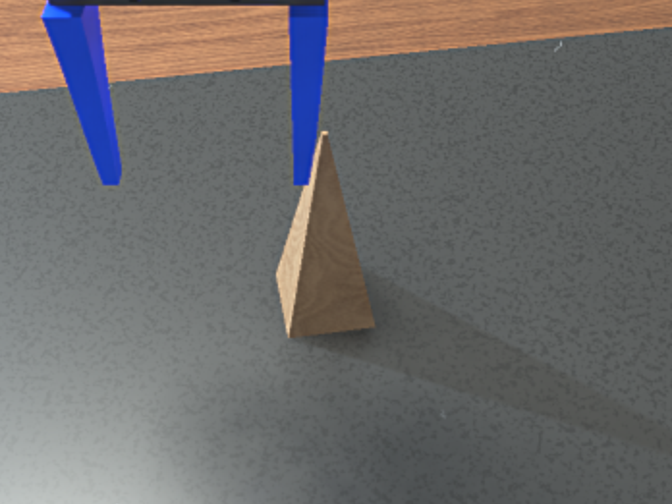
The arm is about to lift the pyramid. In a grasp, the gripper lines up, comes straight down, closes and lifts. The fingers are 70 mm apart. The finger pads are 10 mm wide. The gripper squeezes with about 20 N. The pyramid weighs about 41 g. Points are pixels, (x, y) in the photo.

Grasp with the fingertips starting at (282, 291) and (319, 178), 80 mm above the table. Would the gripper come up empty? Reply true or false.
true
